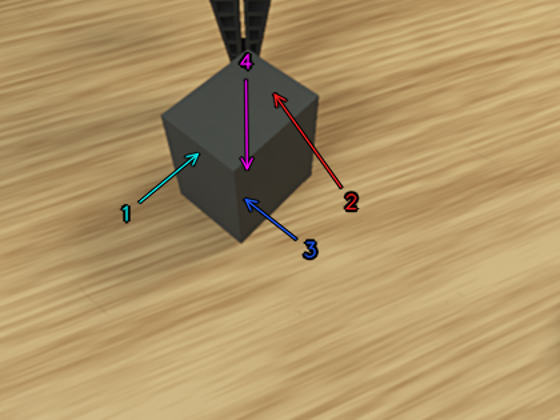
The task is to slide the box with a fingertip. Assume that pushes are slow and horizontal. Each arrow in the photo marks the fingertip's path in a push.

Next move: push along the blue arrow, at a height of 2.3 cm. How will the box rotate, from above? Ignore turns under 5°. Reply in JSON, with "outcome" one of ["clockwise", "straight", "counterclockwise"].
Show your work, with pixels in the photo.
The push goes from (295, 238) to (245, 199).
In the photo, it goes mostly left.
The center of mass is at (244, 148). Projected to the push's height, it's at (245, 165).
The push's line passes below the center of mass.
Pushing left, below the center of mass, turns it clockwise.
Answer: {"outcome": "clockwise"}
